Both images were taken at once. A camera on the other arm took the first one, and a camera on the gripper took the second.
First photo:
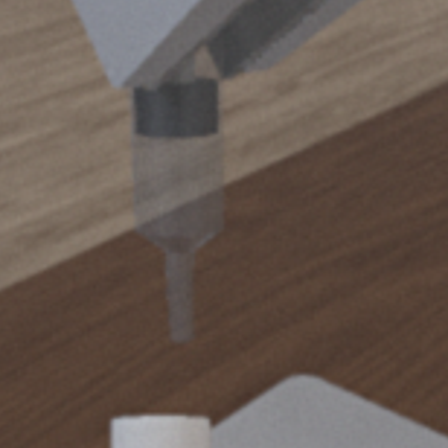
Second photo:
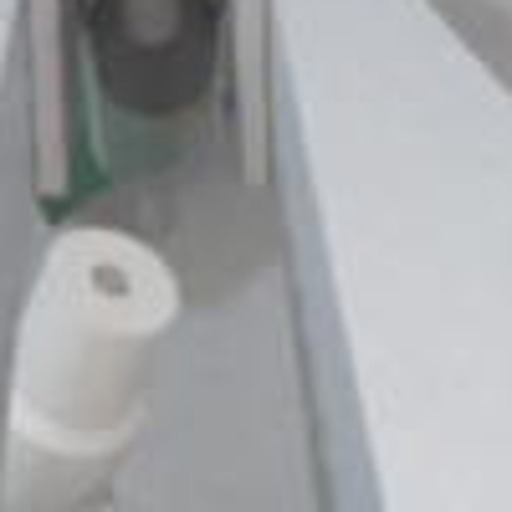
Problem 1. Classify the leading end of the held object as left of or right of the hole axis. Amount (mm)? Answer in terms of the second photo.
2.1 mm right

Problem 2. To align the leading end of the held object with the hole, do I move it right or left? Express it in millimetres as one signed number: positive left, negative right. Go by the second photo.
+2.1

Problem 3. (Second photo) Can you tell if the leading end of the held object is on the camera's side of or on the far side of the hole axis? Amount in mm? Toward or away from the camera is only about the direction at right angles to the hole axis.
2.5 mm to the camera's side

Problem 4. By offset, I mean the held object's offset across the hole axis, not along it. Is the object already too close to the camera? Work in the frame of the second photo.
Yes

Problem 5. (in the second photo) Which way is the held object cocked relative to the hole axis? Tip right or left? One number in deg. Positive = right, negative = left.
+13

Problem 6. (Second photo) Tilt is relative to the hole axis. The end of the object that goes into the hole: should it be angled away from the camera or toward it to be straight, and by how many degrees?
Toward the camera, 25°

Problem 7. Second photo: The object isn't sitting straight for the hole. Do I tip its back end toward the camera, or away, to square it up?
Away
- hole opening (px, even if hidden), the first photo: (161, 420)
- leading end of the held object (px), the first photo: (181, 338)
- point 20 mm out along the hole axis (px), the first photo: (160, 278)
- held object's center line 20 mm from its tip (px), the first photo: (178, 191)
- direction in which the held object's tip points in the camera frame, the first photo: [0.02, 0.90, 0.44]
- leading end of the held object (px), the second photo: (162, 221)
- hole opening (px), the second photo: (112, 280)
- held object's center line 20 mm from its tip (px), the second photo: (156, 108)
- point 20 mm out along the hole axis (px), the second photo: (179, 128)
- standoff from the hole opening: 11.3 mm
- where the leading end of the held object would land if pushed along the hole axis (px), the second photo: (124, 306)
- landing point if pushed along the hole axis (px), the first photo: (182, 419)
